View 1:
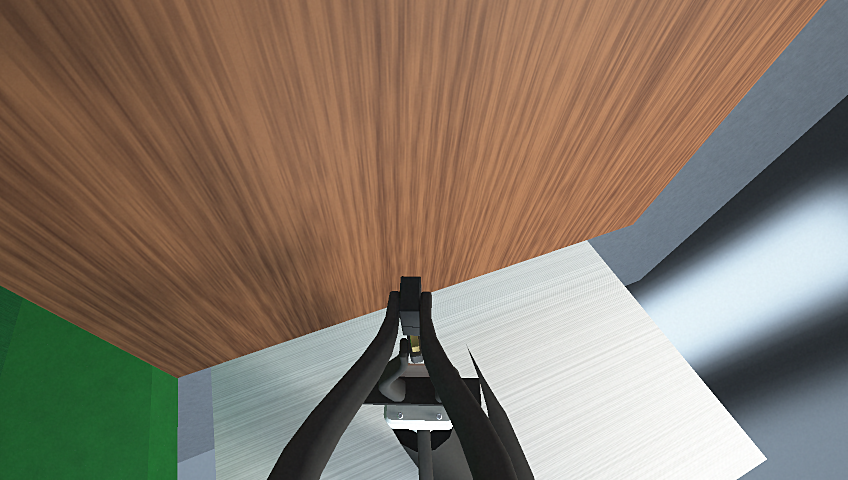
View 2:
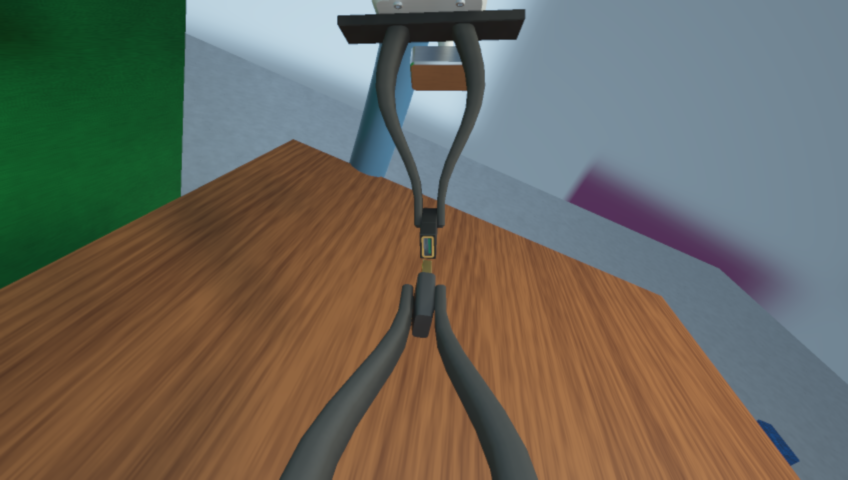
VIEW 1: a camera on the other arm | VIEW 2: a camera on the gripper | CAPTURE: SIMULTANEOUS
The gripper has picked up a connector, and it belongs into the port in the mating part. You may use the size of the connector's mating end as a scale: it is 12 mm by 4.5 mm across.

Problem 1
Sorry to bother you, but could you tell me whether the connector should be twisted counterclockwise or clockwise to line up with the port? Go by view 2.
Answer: Counterclockwise

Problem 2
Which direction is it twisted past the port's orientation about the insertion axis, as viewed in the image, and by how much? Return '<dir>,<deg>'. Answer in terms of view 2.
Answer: clockwise,10

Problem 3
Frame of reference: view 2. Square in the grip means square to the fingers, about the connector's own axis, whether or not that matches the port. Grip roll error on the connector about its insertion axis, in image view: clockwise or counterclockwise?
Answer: clockwise

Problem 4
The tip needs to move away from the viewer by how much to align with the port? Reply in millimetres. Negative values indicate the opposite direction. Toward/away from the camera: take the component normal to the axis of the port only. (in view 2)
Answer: 1

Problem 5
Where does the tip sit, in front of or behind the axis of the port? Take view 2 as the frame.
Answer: in front

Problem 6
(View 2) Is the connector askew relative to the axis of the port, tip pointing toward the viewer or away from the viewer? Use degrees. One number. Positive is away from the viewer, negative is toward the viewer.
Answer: -3

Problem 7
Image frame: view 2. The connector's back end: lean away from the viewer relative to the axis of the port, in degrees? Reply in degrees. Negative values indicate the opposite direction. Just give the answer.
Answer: 3

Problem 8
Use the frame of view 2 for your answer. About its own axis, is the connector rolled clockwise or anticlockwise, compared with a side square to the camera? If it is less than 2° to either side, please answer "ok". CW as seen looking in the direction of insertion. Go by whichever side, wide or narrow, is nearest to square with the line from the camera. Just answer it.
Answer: clockwise

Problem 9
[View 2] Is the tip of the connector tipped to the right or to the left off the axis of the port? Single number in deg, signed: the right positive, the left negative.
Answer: -1

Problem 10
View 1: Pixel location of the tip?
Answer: (413, 336)

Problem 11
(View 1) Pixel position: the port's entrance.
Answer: (412, 320)

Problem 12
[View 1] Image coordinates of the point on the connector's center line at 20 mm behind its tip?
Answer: (415, 344)

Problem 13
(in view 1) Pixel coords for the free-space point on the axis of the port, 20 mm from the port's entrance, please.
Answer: (413, 332)

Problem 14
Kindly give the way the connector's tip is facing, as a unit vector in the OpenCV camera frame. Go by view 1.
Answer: [-0.02, -0.50, -0.87]

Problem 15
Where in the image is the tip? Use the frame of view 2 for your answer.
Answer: (425, 268)

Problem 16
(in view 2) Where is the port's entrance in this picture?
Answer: (427, 247)

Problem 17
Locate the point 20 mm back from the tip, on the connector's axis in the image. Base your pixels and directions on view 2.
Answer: (423, 296)

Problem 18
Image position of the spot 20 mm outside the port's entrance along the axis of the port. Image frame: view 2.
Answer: (425, 268)

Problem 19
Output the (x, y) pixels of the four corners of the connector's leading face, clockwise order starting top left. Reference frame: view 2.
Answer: (423, 259), (431, 260), (428, 278), (419, 276)

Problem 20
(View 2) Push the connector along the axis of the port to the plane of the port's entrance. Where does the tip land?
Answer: (427, 244)

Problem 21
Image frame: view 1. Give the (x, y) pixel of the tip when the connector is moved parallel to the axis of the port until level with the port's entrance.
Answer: (412, 322)
